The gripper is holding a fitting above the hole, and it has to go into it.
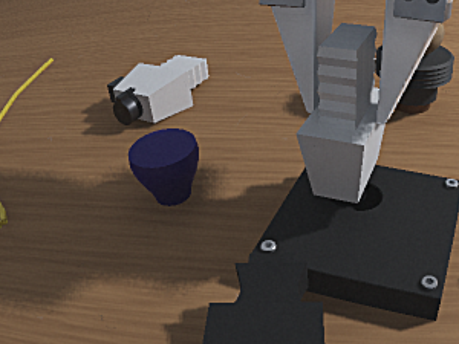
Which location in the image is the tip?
(347, 195)

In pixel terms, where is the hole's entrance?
(359, 195)

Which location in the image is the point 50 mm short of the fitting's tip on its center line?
(348, 92)

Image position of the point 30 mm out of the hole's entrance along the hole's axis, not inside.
(361, 137)

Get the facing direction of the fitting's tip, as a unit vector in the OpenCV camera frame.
[-0.02, 0.79, 0.62]

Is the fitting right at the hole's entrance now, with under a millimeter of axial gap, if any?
yes

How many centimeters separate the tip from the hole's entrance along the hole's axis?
0.02 cm

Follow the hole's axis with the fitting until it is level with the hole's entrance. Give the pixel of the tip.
(347, 195)

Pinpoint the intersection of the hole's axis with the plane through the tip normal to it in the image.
(359, 195)
